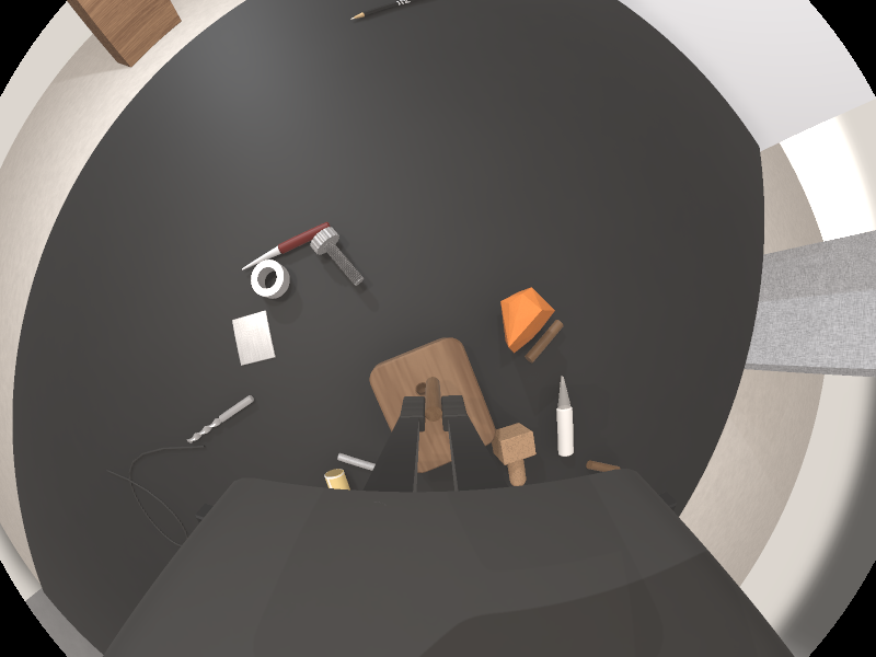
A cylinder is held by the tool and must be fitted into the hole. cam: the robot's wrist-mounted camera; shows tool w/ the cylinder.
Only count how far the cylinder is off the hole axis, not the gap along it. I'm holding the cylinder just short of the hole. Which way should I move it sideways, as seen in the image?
Left.
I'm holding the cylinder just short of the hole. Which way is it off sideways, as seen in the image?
Right.
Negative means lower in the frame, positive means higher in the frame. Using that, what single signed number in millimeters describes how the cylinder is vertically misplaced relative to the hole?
+6.8 mm
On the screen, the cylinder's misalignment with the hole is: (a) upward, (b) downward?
(a) upward
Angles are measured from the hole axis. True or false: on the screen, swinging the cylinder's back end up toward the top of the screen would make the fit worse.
False
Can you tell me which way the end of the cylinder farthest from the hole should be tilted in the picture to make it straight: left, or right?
Right
